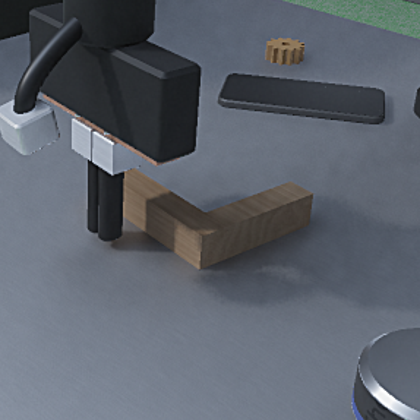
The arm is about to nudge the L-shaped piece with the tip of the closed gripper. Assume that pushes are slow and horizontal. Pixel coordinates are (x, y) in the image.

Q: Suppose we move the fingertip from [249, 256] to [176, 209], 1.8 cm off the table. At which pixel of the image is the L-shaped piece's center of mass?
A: [192, 212]

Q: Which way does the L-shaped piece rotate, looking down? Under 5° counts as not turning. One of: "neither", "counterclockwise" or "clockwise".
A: clockwise
